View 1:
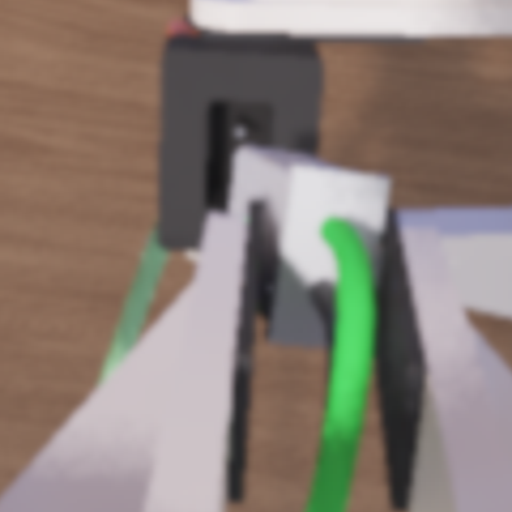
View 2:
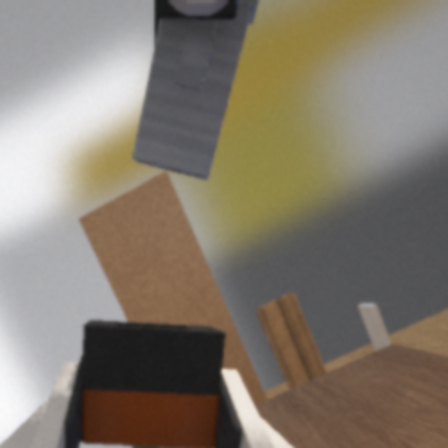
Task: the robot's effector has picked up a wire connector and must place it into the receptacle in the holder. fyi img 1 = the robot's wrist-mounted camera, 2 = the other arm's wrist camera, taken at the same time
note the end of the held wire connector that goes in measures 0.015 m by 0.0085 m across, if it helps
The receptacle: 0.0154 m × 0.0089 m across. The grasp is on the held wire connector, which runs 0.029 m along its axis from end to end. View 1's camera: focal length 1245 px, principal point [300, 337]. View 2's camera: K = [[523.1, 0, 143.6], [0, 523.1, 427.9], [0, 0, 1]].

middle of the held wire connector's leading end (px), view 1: [265, 216]
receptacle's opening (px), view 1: [238, 157]
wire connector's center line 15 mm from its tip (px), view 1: [295, 237]
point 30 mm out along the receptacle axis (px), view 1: [241, 228]
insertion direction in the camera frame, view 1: [-0.06, -0.40, 0.91]
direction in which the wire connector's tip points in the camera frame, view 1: [-0.23, -0.24, 0.94]
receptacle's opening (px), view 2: [152, 325]
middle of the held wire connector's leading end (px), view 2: [170, 170]
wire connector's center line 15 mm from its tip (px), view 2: [191, 82]
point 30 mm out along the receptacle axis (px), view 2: [161, 174]
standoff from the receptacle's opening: 30.3 mm
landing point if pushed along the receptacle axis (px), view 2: [161, 327]
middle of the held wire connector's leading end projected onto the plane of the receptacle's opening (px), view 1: [258, 146]

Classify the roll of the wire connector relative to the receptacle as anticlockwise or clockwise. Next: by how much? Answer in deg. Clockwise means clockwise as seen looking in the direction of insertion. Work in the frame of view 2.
6° clockwise

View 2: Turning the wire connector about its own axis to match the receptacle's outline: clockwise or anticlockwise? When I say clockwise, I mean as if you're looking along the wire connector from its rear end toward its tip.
anticlockwise

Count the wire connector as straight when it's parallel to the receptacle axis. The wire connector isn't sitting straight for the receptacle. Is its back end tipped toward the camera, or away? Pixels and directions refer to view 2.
Toward

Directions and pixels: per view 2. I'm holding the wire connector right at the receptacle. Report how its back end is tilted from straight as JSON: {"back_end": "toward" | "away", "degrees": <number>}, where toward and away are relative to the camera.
{"back_end": "toward", "degrees": 9}

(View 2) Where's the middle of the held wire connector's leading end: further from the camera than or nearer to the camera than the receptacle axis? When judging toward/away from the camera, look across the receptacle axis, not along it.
nearer

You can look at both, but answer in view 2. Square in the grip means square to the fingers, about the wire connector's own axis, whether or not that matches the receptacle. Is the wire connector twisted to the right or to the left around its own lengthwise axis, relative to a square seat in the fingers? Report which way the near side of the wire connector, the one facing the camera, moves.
left

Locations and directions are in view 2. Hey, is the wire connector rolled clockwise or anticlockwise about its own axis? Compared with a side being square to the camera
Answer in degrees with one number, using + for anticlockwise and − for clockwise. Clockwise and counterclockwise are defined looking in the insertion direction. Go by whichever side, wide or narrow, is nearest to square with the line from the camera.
-4

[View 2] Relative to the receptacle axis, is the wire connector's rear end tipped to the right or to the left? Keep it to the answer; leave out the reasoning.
right

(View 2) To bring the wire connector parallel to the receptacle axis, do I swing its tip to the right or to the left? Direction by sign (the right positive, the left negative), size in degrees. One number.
11
